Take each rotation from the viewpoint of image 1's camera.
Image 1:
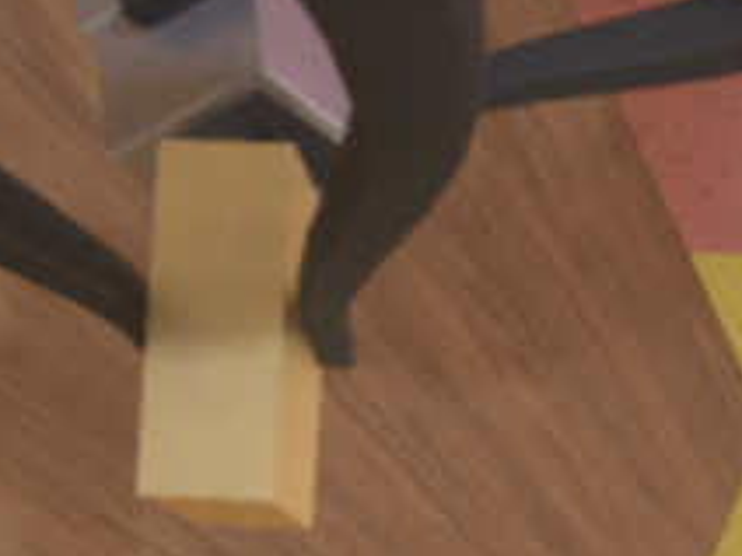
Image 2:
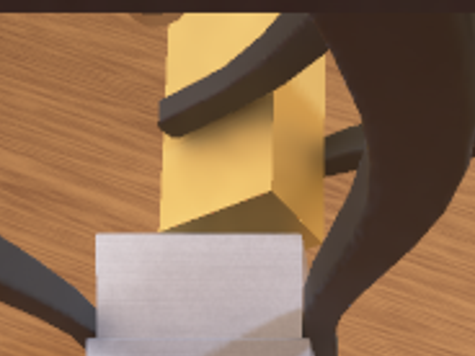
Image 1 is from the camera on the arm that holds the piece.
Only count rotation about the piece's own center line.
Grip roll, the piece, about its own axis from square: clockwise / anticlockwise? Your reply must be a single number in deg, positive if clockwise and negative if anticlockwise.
-4
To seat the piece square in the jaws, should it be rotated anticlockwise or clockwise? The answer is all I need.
Clockwise
